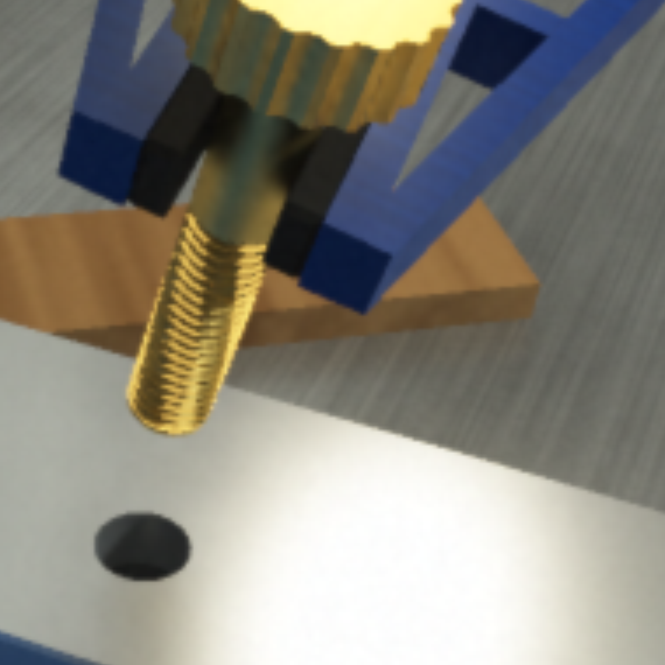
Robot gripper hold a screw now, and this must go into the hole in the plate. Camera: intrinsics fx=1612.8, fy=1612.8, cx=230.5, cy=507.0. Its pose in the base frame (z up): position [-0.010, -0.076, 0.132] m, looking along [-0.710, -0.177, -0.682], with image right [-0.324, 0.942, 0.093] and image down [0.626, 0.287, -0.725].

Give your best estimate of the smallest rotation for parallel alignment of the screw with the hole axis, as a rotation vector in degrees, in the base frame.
[12, -7, 0]
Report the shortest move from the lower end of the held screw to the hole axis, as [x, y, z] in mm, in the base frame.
[4.5, 0.5, 0.0]
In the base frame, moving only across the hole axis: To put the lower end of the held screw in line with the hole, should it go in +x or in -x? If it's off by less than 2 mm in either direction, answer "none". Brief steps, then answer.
Move right ≈ -0.9 mm, along [-0.31, 0.95, 0.00]
Move away from the camera ≈ -4.4 mm, along [-0.95, -0.31, 0.00]
x: -0.9 × -0.31 + -4.4 × -0.95 = 4.5 mm
=> +x
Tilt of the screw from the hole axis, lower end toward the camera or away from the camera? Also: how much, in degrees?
away, 10 degrees
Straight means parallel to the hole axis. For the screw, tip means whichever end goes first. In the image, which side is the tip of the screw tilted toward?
Left
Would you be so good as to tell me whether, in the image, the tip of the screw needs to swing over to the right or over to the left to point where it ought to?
It needs to swing 10° over to the right.
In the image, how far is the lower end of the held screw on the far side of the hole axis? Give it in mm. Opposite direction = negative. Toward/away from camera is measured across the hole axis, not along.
4.4
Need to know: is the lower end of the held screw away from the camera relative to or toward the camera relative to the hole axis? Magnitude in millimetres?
away, 4.4 mm
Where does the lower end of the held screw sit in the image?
[167, 404]
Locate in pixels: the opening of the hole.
[142, 546]
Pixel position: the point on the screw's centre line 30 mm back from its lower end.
[289, 66]
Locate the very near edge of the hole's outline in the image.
[139, 581]
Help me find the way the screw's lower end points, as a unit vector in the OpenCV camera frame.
[-0.25, 0.57, 0.78]
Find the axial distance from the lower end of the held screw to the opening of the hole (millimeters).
9.6 mm
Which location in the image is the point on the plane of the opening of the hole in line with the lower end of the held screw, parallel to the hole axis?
[158, 505]
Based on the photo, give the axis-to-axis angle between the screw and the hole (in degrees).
14 degrees
